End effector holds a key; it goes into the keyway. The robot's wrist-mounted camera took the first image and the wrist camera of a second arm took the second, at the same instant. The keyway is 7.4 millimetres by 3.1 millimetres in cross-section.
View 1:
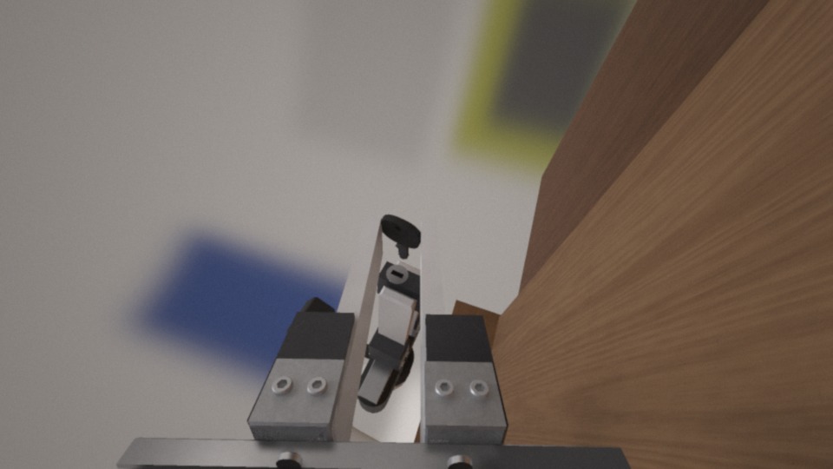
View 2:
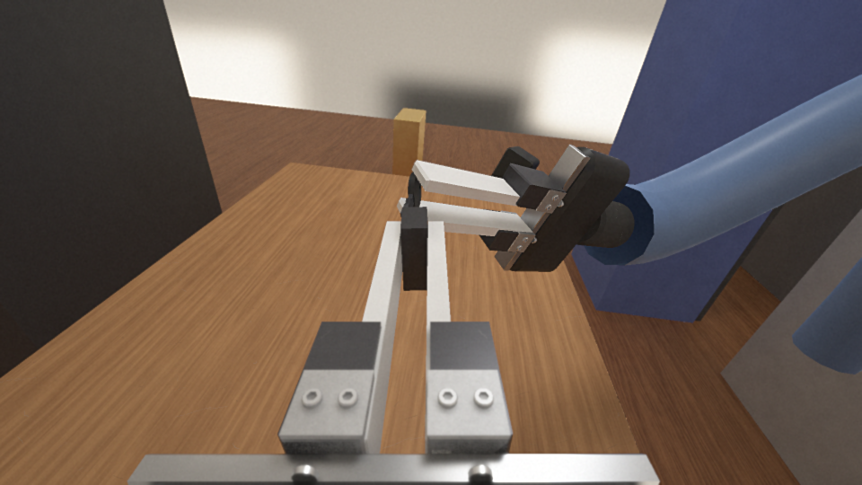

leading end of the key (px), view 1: [402, 256]
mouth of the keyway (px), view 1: [397, 274]
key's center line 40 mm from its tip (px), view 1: [400, 223]
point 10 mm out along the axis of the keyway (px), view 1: [398, 265]
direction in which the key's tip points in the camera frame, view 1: [-0.01, 0.45, 0.90]
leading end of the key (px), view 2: [402, 215]
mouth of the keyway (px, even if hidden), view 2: [414, 224]
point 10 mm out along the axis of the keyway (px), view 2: [414, 215]
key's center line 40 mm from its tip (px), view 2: [417, 185]
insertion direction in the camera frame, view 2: [0.03, 0.50, -0.86]
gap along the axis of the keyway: 10 mm
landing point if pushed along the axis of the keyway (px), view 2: [401, 224]
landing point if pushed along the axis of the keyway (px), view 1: [401, 266]
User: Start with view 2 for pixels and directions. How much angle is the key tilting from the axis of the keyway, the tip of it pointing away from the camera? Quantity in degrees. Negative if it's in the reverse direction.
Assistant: 2
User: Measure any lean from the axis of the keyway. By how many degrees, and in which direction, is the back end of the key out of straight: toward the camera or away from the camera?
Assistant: 2°, toward the camera
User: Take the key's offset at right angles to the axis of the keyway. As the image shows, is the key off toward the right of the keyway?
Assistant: No
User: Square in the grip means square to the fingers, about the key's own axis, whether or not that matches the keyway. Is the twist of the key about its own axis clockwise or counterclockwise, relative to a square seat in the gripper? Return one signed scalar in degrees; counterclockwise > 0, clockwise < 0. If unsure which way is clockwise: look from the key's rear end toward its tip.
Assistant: -26
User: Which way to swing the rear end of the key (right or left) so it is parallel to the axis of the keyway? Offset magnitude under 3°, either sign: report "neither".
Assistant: left
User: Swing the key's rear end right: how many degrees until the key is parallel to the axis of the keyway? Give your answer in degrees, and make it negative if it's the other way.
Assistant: -11
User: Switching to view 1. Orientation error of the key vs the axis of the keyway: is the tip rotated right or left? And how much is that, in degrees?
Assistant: right, 5°
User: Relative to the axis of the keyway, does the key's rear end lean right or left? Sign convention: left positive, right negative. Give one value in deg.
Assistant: 5
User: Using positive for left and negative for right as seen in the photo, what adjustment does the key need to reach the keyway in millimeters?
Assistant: +2 mm
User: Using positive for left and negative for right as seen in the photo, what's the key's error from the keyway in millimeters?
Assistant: -2 mm
